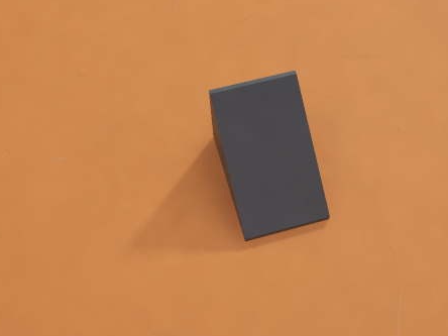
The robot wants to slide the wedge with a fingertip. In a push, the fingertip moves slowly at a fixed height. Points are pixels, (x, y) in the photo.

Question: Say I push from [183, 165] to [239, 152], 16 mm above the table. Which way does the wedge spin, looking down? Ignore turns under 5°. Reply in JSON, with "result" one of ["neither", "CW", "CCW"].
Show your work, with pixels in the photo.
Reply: In the photo, it goes mostly right.
The center of mass is at [264, 147].
The push's line passes through the center of mass.
Pushing right, through the center of mass, slides it with almost no turn.
Answer: {"result": "neither"}
